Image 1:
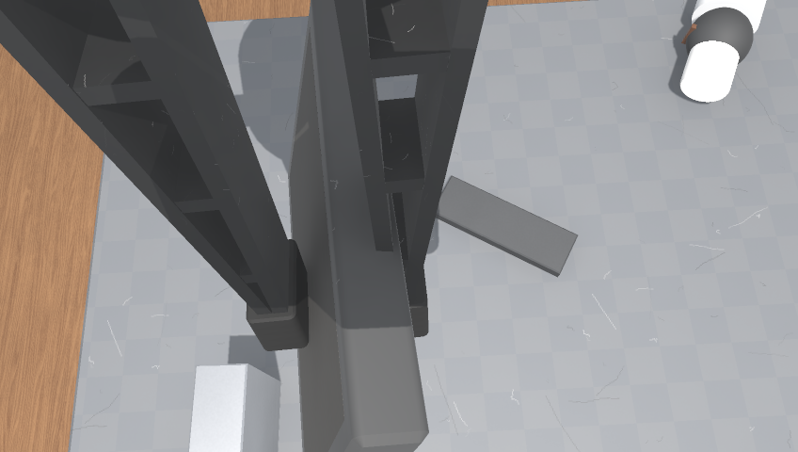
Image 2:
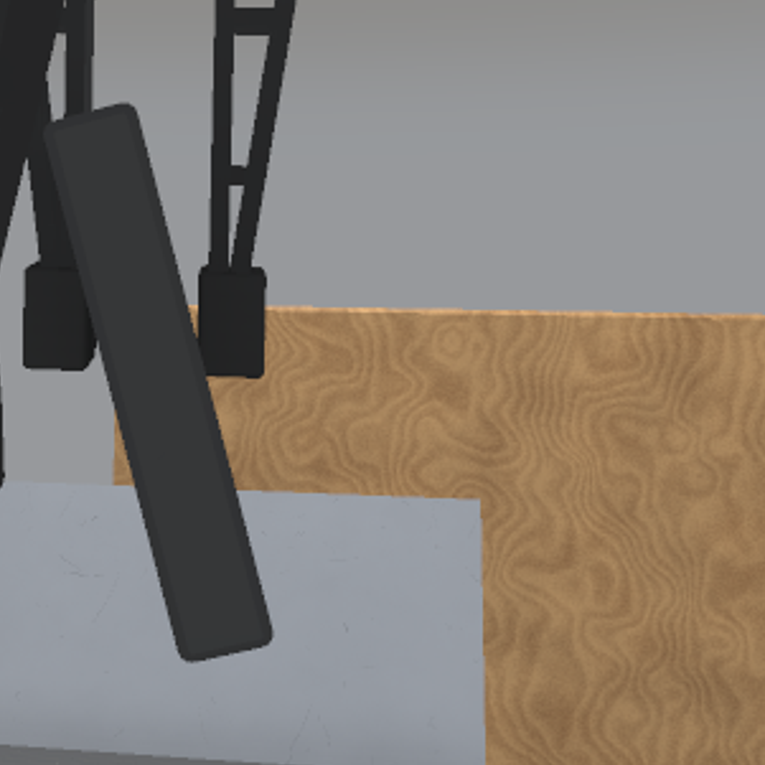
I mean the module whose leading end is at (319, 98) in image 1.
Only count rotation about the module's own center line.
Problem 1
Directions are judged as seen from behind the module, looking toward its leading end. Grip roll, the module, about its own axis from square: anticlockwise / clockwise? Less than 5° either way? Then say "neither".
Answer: clockwise

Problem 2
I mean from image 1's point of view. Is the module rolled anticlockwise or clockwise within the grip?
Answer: clockwise
